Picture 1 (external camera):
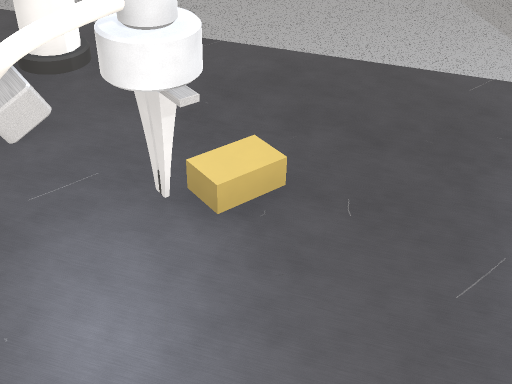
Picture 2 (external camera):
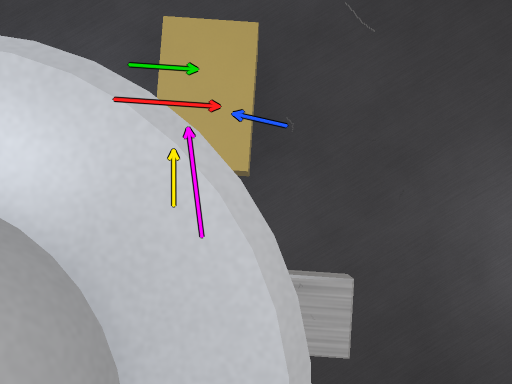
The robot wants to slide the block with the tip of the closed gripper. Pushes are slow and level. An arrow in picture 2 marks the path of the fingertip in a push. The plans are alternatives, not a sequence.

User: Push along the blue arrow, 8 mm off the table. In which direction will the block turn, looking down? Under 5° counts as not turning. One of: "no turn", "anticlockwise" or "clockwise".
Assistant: no turn

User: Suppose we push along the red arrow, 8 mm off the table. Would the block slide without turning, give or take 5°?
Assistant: Yes.

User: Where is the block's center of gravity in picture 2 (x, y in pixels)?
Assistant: (209, 102)
